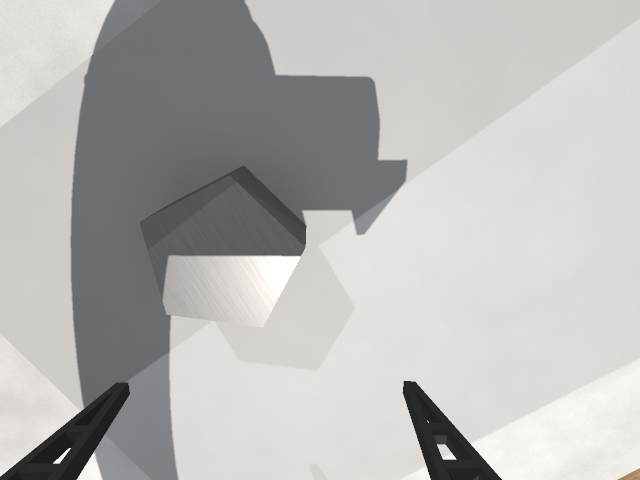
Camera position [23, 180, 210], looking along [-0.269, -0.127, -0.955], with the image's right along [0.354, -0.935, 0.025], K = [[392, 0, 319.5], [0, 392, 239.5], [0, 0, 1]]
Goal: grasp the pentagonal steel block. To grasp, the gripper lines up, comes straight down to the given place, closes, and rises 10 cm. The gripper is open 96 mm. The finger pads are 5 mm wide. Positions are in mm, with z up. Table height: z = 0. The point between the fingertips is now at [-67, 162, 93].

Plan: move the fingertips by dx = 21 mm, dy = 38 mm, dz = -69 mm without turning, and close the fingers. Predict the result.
It's held firmly, and lifts cleanly.
